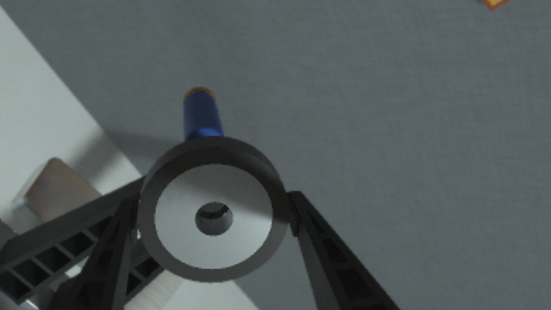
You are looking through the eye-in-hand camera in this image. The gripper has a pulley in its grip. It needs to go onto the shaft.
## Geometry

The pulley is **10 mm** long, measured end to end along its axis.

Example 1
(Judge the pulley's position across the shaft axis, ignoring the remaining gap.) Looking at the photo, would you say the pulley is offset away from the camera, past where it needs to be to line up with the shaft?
Yes
